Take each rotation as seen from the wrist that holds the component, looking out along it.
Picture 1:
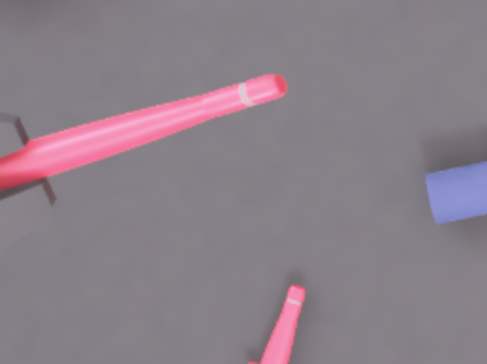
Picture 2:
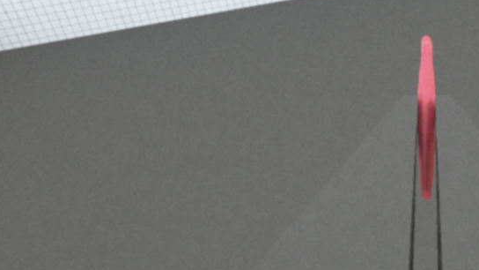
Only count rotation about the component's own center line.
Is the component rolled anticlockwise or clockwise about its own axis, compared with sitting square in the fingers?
Anticlockwise
